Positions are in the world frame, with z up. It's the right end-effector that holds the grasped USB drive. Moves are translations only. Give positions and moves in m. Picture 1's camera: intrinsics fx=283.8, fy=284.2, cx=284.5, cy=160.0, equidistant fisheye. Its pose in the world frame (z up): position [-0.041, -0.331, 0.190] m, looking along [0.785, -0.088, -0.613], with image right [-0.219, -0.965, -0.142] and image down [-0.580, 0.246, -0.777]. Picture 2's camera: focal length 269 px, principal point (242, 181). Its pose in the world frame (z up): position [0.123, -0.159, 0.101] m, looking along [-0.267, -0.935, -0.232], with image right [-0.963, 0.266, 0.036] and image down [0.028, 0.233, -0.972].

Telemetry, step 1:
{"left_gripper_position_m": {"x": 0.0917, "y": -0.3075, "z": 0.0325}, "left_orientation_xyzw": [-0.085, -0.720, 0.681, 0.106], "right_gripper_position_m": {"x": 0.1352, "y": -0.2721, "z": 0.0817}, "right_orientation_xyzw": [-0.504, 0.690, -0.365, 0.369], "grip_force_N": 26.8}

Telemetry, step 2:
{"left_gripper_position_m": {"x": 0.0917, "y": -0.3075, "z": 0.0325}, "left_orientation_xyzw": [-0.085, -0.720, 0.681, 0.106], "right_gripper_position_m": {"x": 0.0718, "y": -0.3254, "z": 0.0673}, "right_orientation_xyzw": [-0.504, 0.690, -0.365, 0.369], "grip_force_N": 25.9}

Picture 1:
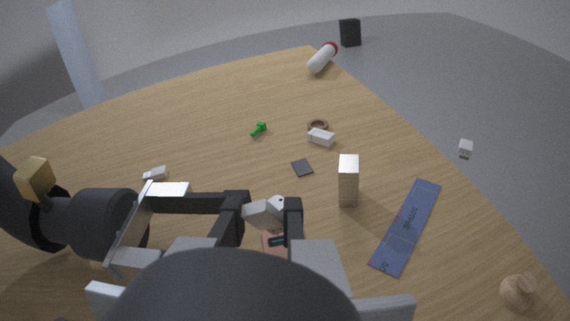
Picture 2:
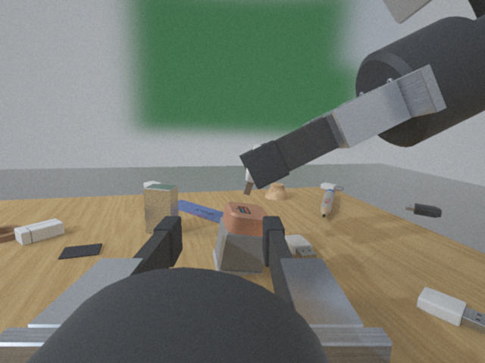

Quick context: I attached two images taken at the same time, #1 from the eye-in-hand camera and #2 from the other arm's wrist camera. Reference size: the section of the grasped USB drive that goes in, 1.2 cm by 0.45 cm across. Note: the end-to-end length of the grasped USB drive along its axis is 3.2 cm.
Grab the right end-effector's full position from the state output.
{"x": 0.0718, "y": -0.3254, "z": 0.0673}
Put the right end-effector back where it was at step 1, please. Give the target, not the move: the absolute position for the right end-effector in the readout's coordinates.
{"x": 0.1352, "y": -0.2721, "z": 0.0817}
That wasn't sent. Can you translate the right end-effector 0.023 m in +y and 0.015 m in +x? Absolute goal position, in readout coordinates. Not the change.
{"x": 0.0868, "y": -0.3024, "z": 0.0673}
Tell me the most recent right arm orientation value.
[-0.504, 0.690, -0.365, 0.369]
